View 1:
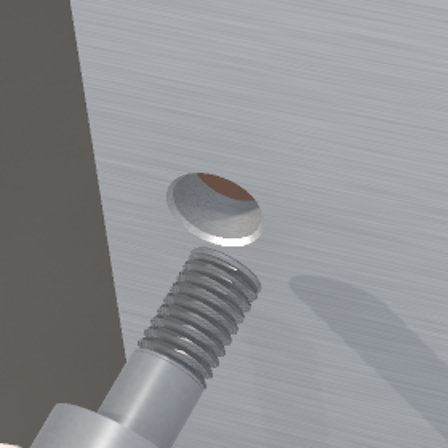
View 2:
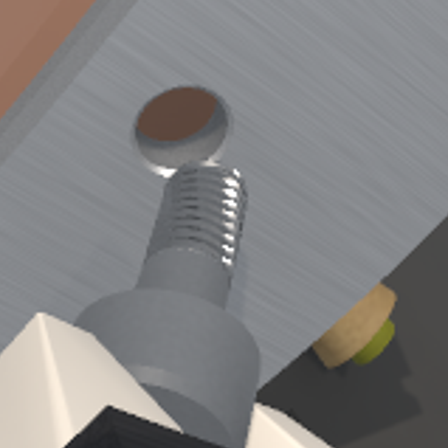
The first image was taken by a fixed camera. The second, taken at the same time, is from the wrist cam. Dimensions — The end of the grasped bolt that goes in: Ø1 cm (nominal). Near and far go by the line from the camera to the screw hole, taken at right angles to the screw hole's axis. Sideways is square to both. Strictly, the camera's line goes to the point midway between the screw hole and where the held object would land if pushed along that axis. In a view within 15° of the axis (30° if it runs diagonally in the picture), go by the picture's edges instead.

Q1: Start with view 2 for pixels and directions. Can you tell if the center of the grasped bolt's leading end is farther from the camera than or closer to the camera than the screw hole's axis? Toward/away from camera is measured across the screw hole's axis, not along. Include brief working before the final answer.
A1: View 2: tip at (207, 191), screw hole at (182, 132)
View 1: tip at (227, 268), screw hole at (215, 210)
Let g be the gap along the axis, d the offset away from view 2's camera, and s the offset to the right in view 2
s ≈ 0.7 mm
In view 2 it looks 7.4 mm out along the axis: 0.55 g + 0.84 d = 7.4
In view 1 it looks 5.8 mm out along the axis: 0.79 g + 0.15 d - 0.6 s = 5.8
Solving: g = 7.1 mm, d = 4.2 mm
So: farther
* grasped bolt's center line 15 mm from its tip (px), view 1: (167, 372)
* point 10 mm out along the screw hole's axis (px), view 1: (188, 269)
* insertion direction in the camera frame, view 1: [0.31, -0.77, 0.56]
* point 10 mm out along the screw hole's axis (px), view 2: (197, 179)
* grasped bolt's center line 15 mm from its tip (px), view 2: (184, 282)
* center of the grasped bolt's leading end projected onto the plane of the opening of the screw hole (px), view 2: (196, 158)
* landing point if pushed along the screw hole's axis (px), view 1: (246, 226)
